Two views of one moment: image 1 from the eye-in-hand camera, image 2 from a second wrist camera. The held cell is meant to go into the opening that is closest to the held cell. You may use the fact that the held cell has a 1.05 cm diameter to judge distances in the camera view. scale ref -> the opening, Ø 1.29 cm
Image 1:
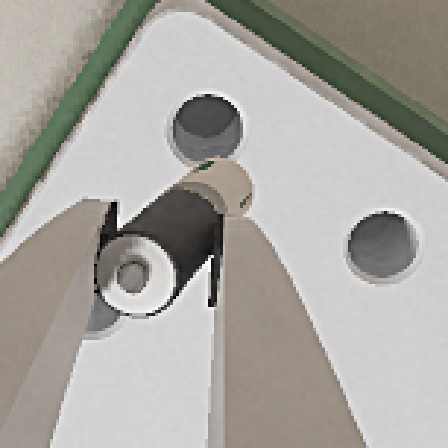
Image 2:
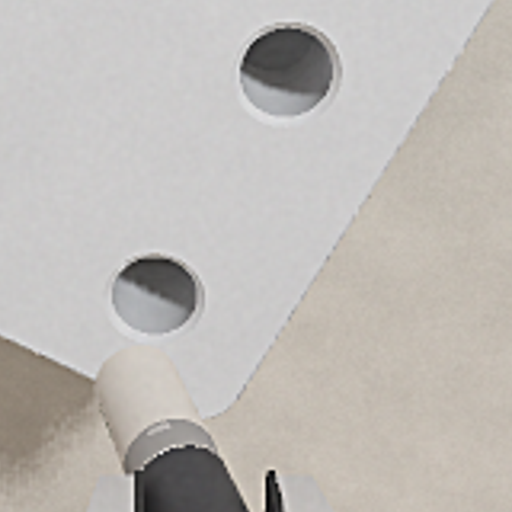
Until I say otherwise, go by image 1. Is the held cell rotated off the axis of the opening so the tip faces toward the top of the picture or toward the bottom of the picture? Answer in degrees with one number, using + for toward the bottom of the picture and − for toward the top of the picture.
1
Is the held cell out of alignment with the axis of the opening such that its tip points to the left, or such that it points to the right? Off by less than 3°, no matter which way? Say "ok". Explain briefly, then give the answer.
Tip at x=220, y=190
30 mm back along its center line: x=167, y=242
If it were straight, that would be at x=228, y=250
The difference has a component of 60.3 px to the left
At about 7.92 px/mm, that's 60.3 / 7.92 = 7.6 mm
Its tail end leans asin(7.6 / 30) = 15° that way, so its tip points to the right
Answer: Right
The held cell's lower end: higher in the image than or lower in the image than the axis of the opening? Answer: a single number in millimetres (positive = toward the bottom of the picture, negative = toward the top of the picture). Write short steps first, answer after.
Tip at x=220, y=190, opening at x=207, y=130
Gap along the axis ≈ 29.0 mm
Pushed straight in, it lands at x=215, y=149
Its miss has a component of 18.8 px toward the bottom of the picture
Scale that way ≈ 5.46 px/mm
Offset = 18.8 / 5.46 = 3.4 mm
Answer: 3.4
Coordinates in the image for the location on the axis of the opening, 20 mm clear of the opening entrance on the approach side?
x=210, y=155
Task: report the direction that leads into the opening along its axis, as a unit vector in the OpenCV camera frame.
[0.00, -0.23, 0.97]
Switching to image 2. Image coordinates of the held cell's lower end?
x=135, y=381
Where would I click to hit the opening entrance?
x=154, y=299
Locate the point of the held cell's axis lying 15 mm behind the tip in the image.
x=164, y=448
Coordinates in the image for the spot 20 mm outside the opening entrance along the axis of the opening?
x=151, y=367
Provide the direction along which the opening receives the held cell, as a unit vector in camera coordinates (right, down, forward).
[0.04, -0.35, 0.94]
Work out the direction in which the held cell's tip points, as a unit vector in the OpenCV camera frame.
[-0.22, -0.33, 0.92]
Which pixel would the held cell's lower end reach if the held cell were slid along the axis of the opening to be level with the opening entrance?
x=142, y=279
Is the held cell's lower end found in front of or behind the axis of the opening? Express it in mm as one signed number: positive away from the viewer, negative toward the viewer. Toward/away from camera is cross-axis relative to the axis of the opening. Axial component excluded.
-3.2
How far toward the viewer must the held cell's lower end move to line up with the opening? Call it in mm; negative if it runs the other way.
-3.2
